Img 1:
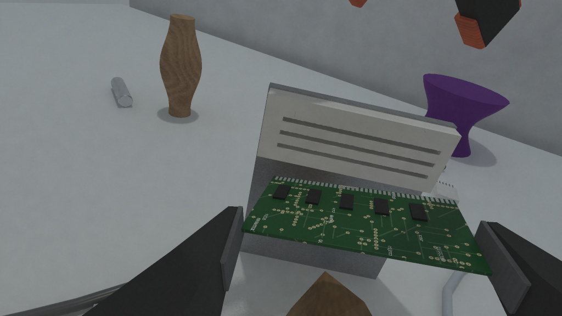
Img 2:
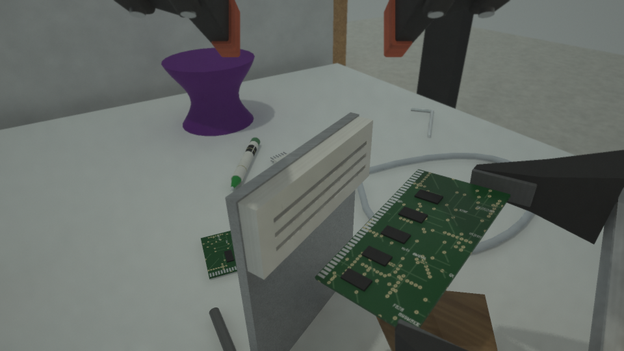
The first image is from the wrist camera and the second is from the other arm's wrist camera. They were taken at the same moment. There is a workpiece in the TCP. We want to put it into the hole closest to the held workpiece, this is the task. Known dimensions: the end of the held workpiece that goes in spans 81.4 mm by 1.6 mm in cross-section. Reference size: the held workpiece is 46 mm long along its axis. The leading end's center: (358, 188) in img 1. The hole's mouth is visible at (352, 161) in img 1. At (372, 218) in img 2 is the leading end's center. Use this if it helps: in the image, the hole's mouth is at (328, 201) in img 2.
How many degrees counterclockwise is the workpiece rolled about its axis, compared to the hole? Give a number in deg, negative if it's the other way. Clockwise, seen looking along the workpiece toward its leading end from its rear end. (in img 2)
11

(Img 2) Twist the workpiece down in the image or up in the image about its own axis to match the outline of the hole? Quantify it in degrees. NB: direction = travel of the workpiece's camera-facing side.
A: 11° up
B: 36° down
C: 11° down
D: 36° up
A

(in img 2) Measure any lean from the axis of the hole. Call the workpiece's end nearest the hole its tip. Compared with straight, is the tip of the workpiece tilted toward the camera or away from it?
The tip is tilted 12° away from the camera.

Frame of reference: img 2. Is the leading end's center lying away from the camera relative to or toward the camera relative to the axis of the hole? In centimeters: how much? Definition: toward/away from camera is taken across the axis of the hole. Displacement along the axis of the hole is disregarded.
0.0 cm
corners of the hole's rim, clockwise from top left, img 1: (279, 143), (426, 175), (424, 178), (279, 147)
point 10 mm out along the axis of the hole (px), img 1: (355, 171)
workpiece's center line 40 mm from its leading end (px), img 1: (356, 240)
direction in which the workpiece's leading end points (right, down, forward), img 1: [0.24, -0.35, 0.91]
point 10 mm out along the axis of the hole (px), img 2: (345, 208)
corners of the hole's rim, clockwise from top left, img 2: (278, 246), (364, 165), (364, 169), (278, 250)
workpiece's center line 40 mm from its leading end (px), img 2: (454, 250)
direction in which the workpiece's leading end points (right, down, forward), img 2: [-0.71, -0.25, 0.66]
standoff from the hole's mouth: 2.4 cm
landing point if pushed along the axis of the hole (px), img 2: (328, 201)
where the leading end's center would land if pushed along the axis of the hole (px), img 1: (353, 161)
